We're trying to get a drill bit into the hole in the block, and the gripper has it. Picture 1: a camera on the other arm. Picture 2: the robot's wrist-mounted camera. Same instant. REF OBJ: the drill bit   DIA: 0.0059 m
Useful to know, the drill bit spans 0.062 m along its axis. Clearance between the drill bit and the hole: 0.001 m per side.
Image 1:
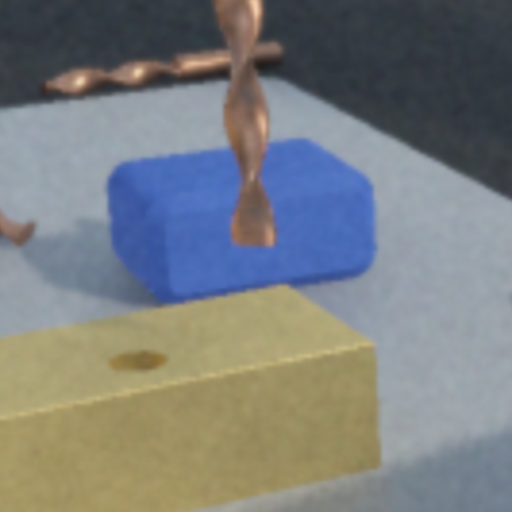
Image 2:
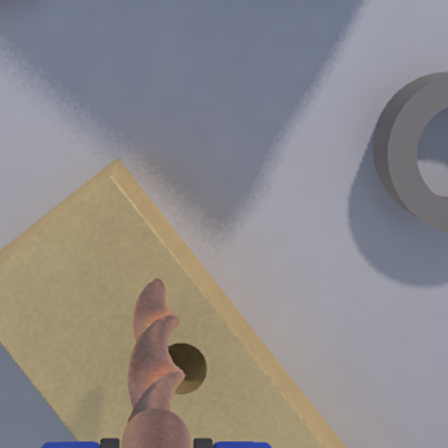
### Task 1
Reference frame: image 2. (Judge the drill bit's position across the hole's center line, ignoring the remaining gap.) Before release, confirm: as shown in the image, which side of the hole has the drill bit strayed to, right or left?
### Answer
Left

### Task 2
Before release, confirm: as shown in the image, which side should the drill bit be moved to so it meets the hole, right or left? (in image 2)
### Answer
Right

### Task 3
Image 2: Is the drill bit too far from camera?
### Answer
No
